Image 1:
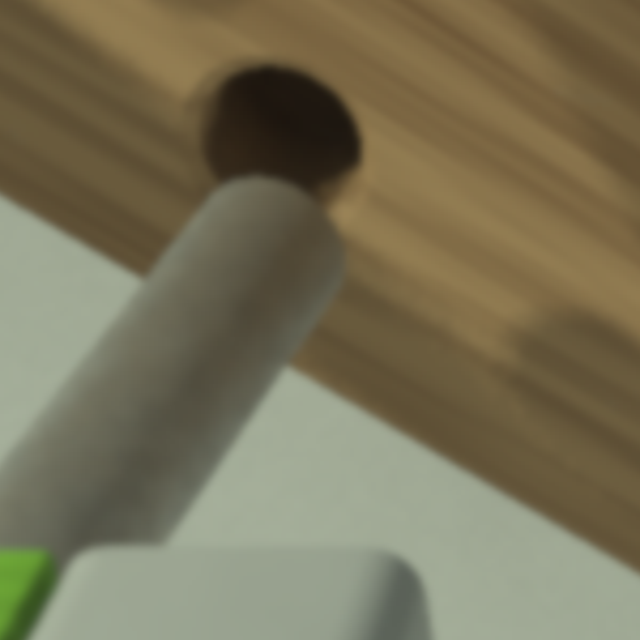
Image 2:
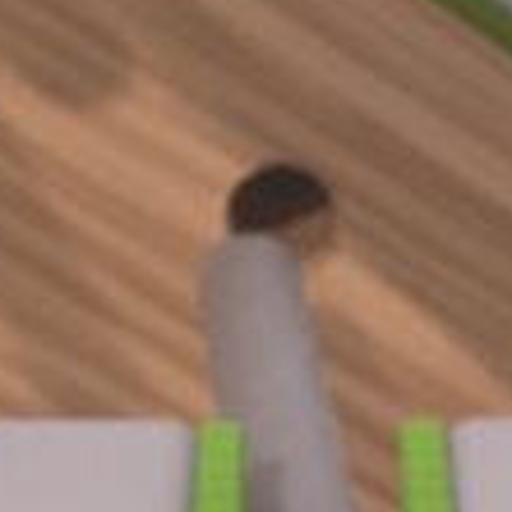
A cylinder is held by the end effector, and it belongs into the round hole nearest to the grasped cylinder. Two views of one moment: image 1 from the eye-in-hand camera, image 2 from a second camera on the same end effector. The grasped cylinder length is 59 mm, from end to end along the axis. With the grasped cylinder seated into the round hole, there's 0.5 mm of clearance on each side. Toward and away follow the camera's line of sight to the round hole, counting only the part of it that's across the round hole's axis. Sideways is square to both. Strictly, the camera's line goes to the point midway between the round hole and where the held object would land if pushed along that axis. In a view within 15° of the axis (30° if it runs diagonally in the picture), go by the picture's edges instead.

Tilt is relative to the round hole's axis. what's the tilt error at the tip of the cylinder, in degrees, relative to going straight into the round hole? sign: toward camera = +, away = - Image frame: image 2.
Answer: -3°
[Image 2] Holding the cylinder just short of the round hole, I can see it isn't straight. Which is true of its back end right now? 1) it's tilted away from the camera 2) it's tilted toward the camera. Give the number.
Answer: 2
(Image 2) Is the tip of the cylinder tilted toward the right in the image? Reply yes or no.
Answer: no
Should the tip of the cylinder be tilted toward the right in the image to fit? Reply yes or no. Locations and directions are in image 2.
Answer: yes
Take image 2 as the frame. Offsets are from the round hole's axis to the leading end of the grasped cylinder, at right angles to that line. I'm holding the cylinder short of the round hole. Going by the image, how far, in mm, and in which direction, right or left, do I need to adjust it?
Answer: 2.1 mm, right
